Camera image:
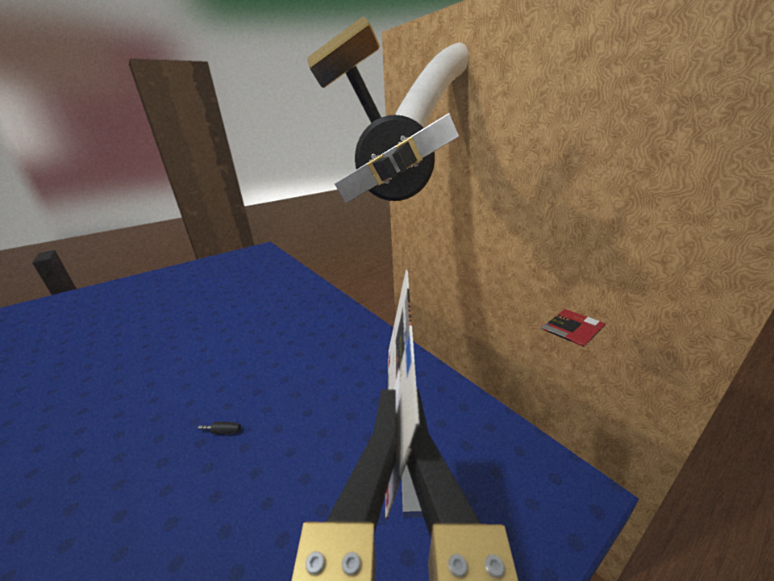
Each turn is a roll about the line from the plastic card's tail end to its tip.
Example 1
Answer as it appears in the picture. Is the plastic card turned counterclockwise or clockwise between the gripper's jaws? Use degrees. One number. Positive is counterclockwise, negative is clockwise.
-9
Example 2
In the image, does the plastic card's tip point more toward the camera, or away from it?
away
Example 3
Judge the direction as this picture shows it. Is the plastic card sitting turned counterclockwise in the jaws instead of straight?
no
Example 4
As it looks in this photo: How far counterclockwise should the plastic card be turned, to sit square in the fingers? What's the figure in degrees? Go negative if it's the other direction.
9
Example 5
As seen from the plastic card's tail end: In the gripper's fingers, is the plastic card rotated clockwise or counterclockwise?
clockwise
